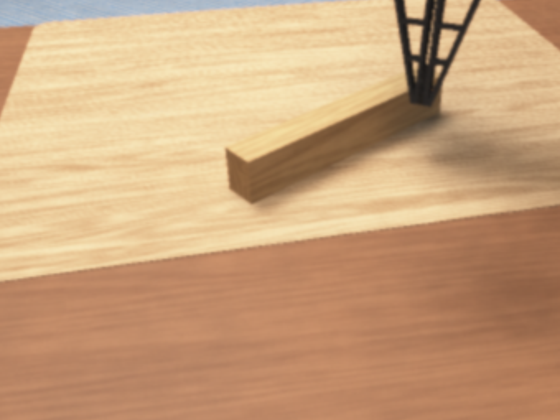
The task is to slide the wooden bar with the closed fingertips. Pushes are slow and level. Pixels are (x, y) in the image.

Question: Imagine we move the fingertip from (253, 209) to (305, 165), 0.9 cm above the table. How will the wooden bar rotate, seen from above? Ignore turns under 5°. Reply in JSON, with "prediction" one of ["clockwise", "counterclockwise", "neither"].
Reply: {"prediction": "neither"}
